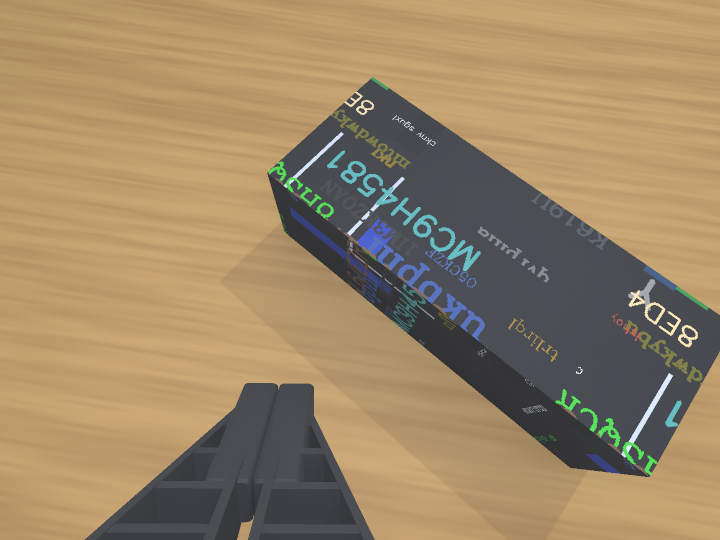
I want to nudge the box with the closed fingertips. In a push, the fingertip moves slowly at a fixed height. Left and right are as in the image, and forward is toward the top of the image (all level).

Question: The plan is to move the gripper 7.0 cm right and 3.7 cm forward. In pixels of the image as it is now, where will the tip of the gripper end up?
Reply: (536, 265)

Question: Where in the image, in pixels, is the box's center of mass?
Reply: (470, 270)

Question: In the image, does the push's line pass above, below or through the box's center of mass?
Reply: Below it

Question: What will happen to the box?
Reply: It slides, and turns counterclockwise by about 35° (seen from above).
